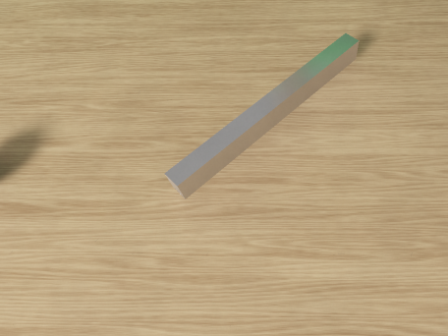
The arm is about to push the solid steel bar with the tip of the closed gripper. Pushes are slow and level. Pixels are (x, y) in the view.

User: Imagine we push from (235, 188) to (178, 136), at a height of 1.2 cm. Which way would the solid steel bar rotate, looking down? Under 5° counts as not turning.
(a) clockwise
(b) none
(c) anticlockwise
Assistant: a
